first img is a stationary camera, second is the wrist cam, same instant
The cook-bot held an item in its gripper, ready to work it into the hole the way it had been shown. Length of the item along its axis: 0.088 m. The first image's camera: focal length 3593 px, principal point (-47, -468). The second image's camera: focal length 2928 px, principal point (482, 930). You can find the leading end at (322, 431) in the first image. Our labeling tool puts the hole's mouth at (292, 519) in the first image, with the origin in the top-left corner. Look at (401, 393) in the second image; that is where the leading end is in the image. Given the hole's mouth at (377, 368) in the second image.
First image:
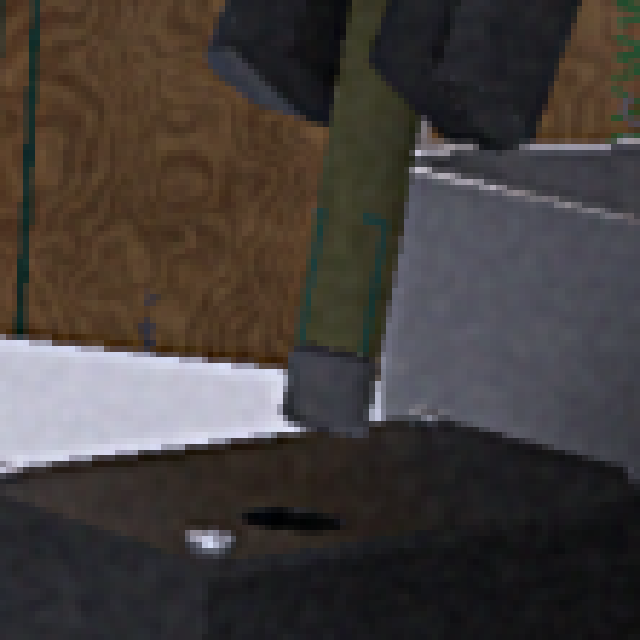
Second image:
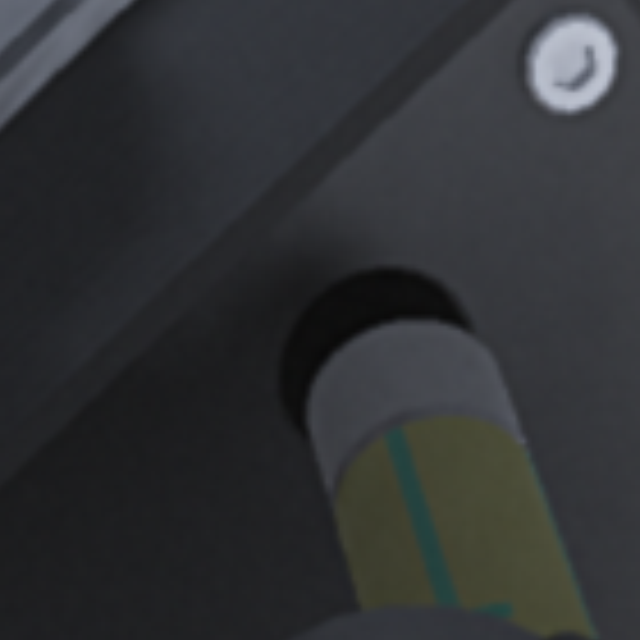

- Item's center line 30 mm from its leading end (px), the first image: (369, 160)
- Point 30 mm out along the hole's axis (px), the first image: (305, 246)
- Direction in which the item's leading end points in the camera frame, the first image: [-0.20, 0.95, -0.25]
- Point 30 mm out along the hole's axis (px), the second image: (597, 611)
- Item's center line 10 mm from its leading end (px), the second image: (441, 515)
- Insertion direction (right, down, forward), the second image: [-0.37, -0.52, 0.77]
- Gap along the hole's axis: 11 mm
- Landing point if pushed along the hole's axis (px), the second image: (333, 317)
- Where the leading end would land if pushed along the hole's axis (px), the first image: (318, 527)

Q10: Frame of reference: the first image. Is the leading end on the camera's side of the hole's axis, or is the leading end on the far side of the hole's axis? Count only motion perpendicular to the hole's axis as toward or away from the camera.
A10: Camera's side

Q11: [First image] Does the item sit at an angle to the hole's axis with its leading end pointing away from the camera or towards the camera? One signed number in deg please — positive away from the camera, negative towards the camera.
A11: -13

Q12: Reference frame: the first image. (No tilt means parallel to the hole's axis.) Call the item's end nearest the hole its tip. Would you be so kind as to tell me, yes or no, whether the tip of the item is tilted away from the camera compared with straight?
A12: No

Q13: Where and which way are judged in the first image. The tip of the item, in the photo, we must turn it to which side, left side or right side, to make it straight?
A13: right

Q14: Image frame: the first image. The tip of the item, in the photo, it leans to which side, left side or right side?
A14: left
